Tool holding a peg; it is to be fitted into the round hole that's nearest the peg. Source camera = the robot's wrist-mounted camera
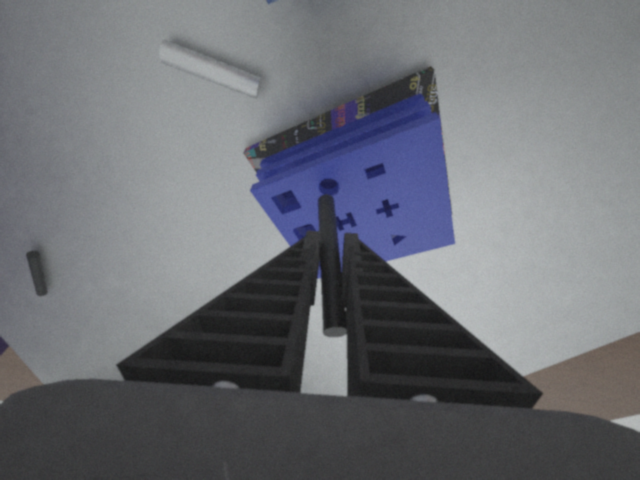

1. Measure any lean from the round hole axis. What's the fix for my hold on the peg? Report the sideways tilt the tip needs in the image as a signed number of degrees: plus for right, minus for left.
3.4°
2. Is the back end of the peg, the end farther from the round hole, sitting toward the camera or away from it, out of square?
Away from it
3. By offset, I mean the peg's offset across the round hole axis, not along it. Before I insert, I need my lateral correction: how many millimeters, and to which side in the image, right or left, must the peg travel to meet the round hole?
1.4 mm, right
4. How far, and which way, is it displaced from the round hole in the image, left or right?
1.4 mm left
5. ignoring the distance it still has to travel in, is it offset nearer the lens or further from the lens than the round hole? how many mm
further from the lens, 1.8 mm
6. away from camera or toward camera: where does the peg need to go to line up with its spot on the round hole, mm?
toward camera, 1.8 mm
